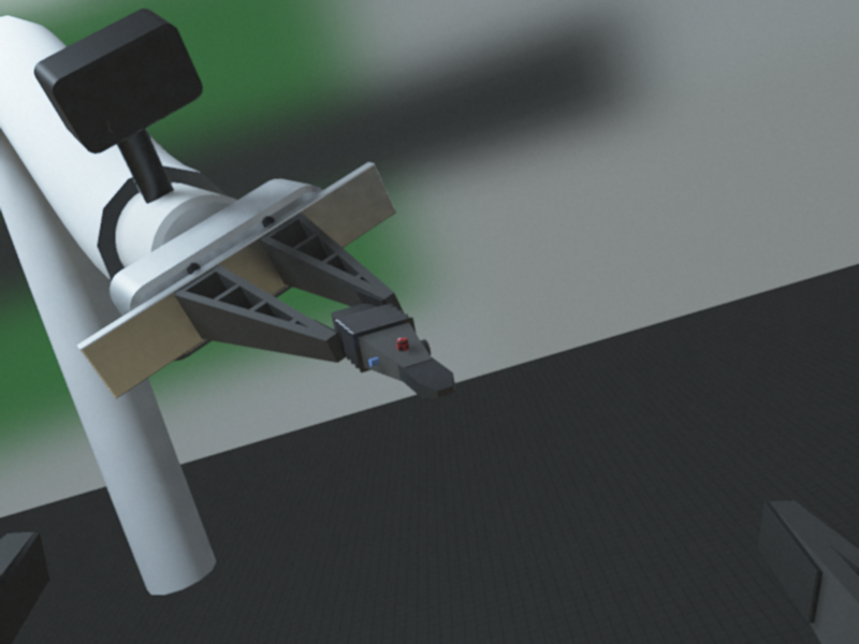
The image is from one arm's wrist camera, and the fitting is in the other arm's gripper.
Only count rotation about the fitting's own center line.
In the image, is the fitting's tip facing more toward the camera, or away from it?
toward

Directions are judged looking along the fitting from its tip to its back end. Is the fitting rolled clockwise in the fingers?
yes
